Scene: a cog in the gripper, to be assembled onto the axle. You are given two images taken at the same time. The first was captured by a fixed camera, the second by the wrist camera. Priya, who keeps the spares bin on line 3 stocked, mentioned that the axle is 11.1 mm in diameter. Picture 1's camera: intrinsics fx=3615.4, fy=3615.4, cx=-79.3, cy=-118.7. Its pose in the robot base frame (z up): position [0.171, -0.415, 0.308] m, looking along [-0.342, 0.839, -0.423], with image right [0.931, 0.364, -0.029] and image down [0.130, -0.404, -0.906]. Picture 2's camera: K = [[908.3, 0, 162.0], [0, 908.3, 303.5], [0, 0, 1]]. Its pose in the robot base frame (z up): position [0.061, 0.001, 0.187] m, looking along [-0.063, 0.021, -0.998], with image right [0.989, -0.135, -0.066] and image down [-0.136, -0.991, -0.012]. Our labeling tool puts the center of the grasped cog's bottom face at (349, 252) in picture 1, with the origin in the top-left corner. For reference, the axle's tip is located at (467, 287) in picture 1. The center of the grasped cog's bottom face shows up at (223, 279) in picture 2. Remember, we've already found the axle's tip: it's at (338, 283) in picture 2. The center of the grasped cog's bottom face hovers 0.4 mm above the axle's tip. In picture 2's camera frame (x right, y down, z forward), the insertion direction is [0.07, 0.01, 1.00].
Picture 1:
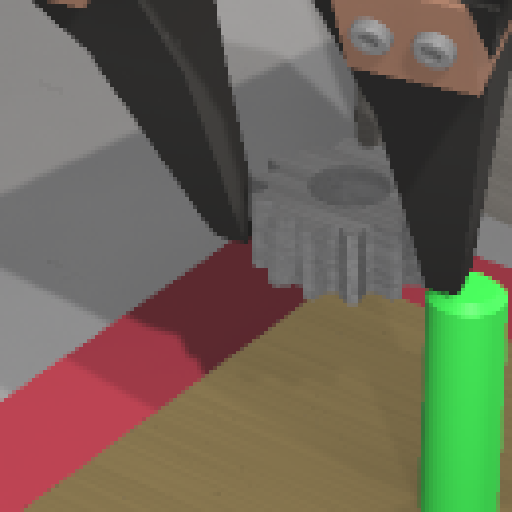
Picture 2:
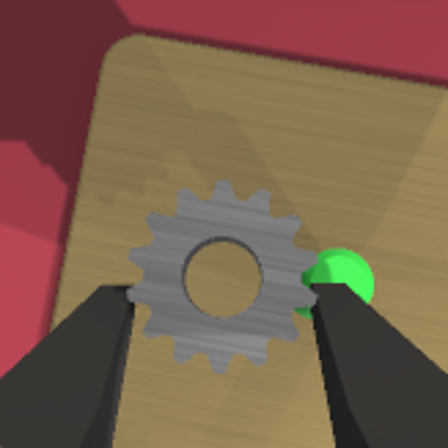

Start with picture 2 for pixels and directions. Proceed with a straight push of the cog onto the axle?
Not yet. Move the cog 18 mm to the right and 1 mm toward the bottom of the picture. Then slide it straight on.

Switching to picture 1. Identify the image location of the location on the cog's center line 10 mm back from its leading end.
(349, 189)

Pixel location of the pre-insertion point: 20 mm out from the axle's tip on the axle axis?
(472, 159)

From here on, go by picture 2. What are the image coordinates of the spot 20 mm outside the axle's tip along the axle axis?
(358, 278)

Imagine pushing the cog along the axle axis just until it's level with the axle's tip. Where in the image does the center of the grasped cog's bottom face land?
(223, 279)

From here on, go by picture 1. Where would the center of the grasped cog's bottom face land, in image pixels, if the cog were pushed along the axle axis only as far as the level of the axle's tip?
(349, 255)
